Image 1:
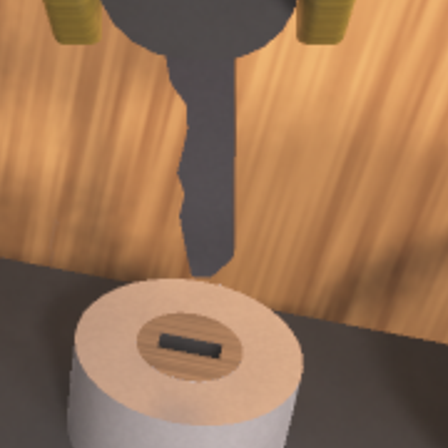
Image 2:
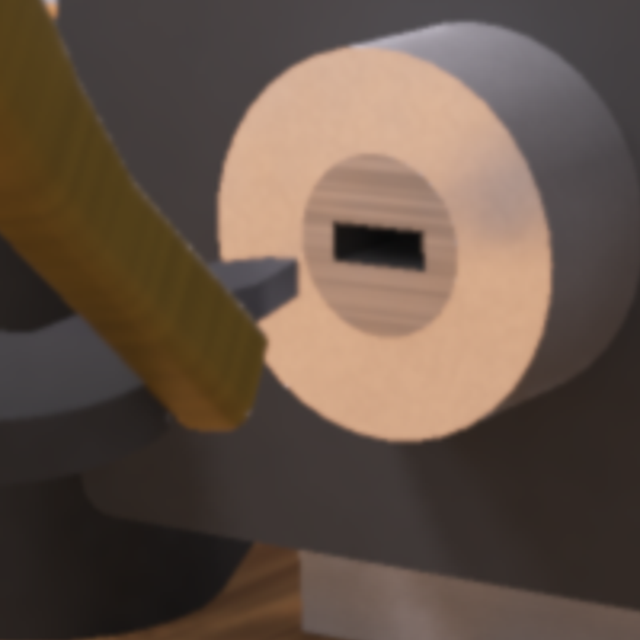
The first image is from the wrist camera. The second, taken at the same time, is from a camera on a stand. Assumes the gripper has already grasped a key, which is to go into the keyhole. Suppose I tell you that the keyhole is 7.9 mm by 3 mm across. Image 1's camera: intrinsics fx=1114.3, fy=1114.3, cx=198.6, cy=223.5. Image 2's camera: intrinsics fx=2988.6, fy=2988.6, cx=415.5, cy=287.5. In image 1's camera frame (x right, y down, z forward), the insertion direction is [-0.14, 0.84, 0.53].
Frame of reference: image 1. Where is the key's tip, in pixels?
[202, 271]
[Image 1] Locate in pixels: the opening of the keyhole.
[189, 346]
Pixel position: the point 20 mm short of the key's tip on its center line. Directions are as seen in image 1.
[200, 121]
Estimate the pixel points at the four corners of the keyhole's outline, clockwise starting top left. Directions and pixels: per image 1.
[160, 332], [222, 344], [219, 359], [156, 347]
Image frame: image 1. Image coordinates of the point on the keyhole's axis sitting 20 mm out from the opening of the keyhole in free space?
[212, 211]
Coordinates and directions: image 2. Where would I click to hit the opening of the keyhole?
[378, 246]
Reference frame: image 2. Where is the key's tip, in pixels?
[284, 275]
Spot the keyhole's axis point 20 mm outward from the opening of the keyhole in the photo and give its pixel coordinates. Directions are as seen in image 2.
[211, 303]
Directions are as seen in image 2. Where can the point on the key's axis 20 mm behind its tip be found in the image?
[138, 336]
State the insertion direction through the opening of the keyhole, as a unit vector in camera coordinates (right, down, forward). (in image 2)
[0.55, -0.20, 0.81]
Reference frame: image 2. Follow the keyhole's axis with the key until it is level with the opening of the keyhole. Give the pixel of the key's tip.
[378, 243]
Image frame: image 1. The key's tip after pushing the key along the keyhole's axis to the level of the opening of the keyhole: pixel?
[189, 347]
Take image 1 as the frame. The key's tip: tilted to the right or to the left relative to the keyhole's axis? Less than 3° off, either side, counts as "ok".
right
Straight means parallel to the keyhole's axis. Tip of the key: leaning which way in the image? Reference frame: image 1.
Right
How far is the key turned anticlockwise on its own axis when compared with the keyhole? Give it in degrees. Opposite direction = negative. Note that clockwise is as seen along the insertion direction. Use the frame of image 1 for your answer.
0
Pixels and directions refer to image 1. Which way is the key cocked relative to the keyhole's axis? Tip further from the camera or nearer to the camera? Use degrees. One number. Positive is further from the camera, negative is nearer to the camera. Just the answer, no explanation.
1
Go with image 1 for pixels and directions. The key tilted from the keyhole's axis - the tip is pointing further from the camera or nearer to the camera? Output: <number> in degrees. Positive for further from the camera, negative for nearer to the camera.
1
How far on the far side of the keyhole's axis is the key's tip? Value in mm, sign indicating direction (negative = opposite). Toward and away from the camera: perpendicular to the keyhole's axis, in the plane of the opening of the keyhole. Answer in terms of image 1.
-0.2
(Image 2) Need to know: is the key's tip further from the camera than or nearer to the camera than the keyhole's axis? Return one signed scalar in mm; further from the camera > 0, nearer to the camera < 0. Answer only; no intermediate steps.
-0.1
